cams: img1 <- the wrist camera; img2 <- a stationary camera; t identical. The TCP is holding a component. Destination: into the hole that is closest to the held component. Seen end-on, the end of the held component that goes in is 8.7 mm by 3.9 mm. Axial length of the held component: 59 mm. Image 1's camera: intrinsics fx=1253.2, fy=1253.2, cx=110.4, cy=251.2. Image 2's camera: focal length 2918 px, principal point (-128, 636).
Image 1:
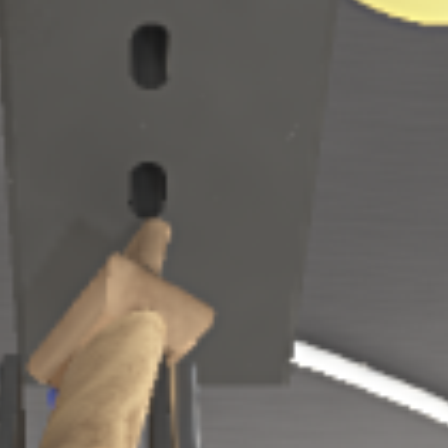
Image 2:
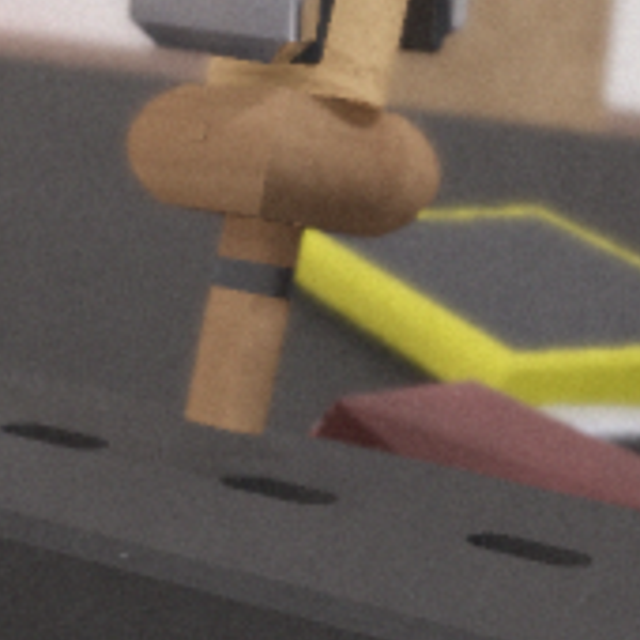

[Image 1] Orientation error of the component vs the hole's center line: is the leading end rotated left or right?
Right
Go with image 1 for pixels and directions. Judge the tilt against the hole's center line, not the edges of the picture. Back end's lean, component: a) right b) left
b
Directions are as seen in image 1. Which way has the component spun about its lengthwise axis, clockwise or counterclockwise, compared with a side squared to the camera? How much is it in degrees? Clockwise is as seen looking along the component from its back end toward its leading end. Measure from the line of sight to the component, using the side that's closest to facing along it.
17.5° clockwise
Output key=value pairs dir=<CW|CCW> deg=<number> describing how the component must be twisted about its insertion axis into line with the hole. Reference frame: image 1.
dir=CCW deg=29.4
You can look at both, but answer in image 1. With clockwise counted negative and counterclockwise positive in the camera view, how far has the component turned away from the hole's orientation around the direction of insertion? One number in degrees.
-29.4°
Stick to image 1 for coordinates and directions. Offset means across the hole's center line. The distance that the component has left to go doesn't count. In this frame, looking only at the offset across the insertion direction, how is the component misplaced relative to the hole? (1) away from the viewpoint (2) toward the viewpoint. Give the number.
1
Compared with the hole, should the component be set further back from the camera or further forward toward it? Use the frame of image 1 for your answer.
Further forward
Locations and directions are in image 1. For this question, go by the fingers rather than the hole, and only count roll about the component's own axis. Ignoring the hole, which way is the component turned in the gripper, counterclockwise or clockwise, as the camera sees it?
It's turned clockwise in the gripper.
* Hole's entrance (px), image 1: (147, 191)
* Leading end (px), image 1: (148, 239)
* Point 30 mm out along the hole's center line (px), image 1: (153, 338)
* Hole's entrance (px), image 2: (279, 489)
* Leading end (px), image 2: (223, 426)
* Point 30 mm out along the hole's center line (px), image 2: (320, 99)
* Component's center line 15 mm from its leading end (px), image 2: (262, 236)
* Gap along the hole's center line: 4 mm
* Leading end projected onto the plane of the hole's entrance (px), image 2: (218, 475)
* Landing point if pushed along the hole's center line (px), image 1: (147, 222)
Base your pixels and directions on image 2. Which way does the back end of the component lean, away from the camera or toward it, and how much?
Away from the camera, 10.5 degrees.
